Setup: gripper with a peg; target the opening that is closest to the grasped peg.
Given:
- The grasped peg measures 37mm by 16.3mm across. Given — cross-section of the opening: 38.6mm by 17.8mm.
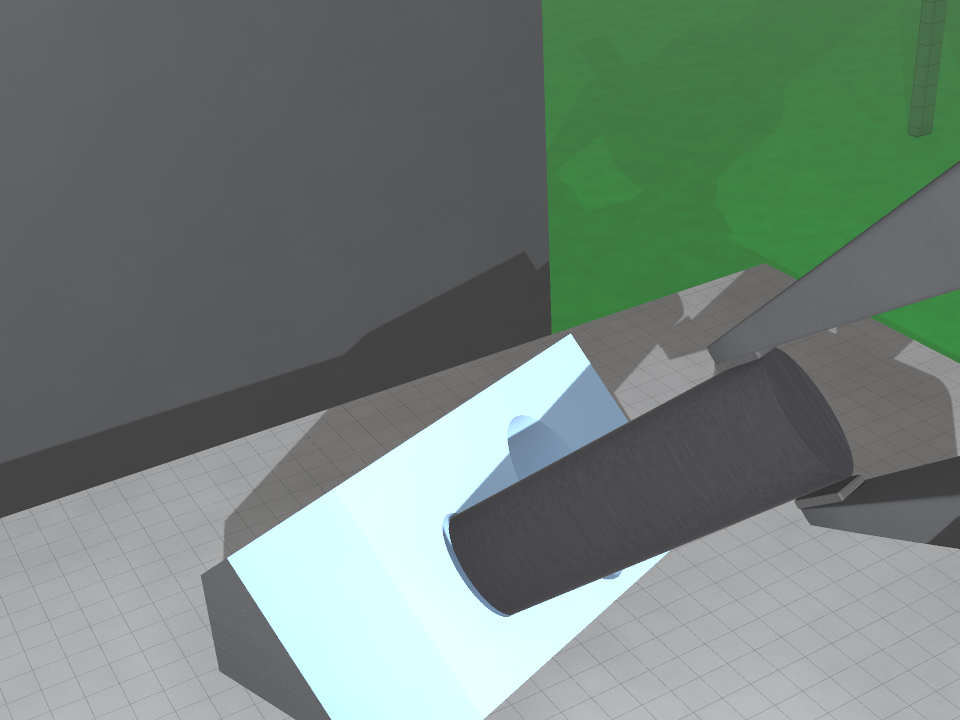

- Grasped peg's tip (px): (484,564)
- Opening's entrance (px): (479,564)
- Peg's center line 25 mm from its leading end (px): (528,543)
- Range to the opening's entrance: 43.8 cm
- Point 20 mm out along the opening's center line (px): (514,548)
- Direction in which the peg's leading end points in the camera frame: [-0.54, 0.37, 0.75]
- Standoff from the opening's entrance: 1.8 mm
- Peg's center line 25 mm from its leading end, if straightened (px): (527,544)
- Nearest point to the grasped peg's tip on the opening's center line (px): (482,563)
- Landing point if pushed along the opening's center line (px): (481,566)
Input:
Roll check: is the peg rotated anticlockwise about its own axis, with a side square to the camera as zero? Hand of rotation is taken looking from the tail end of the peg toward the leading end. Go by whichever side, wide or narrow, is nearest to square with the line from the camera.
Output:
Yes
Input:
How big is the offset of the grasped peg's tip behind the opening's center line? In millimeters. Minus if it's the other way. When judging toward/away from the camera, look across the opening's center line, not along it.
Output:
0.2
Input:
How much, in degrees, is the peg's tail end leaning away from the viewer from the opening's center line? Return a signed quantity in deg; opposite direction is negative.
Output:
1
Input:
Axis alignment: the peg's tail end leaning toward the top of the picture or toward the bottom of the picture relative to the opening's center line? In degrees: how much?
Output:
0°
